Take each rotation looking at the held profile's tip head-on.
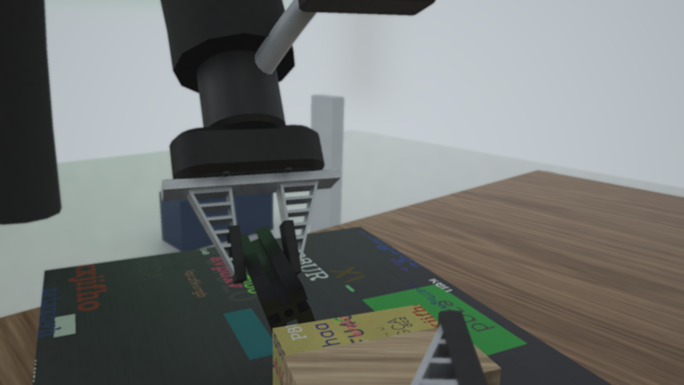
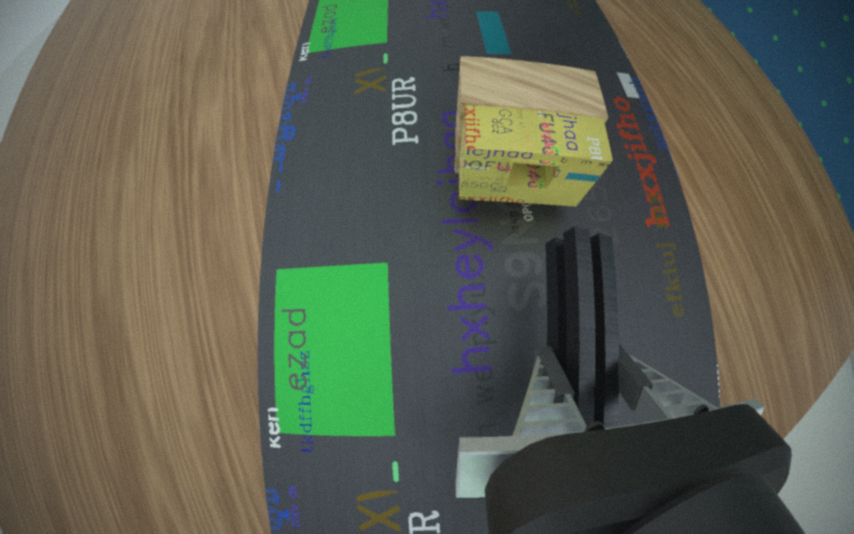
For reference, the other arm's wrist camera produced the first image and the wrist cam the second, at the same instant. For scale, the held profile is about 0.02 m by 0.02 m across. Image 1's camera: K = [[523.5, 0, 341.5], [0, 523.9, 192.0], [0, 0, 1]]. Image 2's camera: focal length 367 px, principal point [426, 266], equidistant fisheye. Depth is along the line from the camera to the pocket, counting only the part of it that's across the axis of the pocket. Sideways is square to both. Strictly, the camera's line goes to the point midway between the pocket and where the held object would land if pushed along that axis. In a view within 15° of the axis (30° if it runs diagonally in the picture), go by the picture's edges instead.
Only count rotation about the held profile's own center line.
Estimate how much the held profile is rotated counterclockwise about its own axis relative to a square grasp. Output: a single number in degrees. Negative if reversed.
18

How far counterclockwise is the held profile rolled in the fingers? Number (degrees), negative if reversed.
18
